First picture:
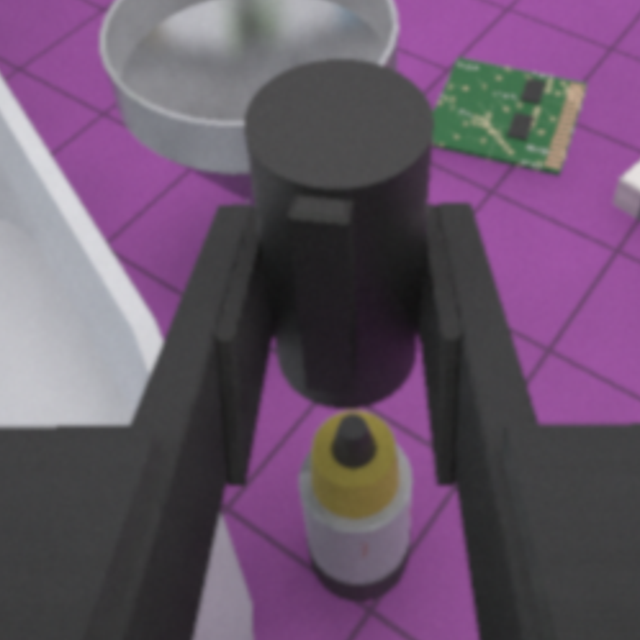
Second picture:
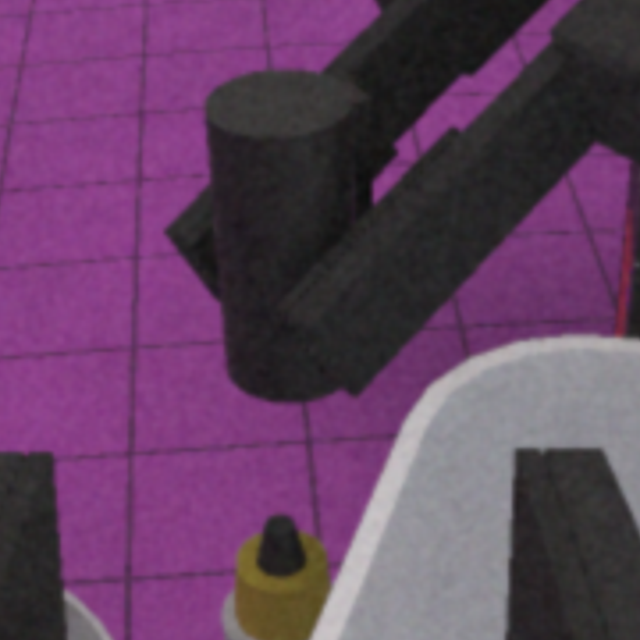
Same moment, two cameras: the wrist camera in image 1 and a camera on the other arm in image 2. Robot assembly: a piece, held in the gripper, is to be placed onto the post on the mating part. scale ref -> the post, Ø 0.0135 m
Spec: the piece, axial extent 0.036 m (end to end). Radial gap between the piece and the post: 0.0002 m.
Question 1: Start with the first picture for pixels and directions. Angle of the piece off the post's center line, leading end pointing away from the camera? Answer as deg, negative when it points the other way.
0
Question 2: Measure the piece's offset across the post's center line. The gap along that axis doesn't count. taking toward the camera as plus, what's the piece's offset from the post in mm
+3.3 mm
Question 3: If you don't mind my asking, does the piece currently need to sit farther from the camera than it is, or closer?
farther
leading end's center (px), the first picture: (346, 349)
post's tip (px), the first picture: (352, 426)
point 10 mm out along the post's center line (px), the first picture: (350, 389)
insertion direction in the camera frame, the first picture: [0.02, 0.62, 0.78]
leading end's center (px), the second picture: (292, 364)
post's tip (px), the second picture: (279, 524)
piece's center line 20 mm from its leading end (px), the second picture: (285, 223)
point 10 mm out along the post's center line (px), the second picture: (276, 466)
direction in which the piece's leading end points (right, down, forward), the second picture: [0.04, 0.72, 0.69]
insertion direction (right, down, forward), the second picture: [0.03, 0.72, 0.69]
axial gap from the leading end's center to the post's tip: 24.4 mm
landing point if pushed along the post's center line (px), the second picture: (299, 513)
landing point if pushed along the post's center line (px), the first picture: (352, 448)
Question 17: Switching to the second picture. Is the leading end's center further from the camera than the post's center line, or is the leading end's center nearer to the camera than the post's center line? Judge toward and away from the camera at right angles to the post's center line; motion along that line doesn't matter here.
further
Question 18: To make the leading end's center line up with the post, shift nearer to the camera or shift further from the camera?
nearer
